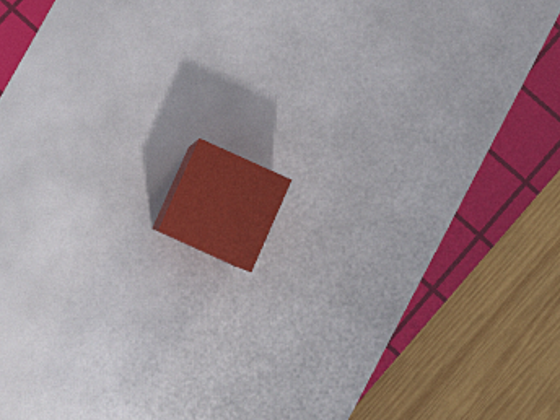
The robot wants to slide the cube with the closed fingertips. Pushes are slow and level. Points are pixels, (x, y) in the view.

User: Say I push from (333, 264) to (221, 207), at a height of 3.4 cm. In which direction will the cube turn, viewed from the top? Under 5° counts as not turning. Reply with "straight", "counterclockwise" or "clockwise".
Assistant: straight
